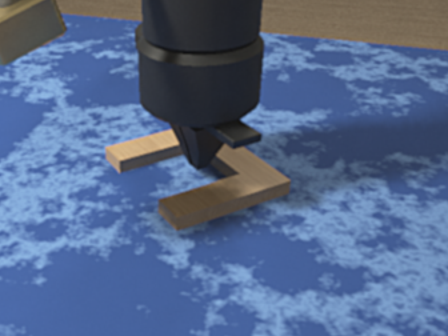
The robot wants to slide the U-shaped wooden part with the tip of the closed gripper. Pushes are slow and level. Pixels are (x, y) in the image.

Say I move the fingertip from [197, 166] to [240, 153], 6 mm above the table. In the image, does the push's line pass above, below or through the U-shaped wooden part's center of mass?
Through it

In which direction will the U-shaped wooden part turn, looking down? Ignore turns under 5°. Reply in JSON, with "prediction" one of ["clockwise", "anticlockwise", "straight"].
{"prediction": "straight"}
